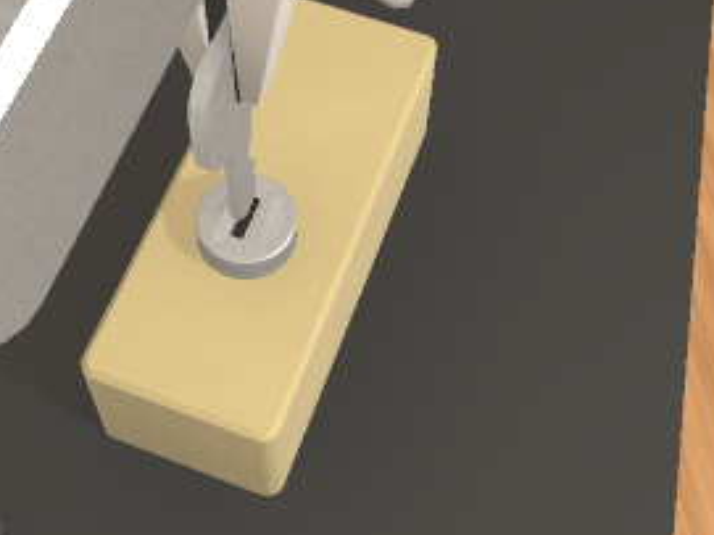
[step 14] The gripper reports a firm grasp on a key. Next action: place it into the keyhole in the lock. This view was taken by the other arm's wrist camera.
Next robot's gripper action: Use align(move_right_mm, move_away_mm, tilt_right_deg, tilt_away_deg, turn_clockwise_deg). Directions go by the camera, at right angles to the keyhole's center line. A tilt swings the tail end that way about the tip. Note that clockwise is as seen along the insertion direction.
align(0.0, 0.0, 0, 0, 0)

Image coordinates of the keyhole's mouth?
x=245, y=217

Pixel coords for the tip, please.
x=244, y=207

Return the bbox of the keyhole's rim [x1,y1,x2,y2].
[229, 195, 261, 239]

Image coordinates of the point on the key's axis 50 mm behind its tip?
x=229, y=51

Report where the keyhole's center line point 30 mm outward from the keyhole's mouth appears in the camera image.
x=237, y=132

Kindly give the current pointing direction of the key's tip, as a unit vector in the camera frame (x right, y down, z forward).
[0.01, 0.52, 0.85]

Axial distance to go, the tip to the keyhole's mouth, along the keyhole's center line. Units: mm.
3.8 mm

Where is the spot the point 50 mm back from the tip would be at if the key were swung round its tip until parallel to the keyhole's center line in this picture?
x=230, y=50

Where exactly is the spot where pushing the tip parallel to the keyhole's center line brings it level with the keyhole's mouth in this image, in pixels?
x=245, y=217

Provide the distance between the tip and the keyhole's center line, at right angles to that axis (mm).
0.1 mm
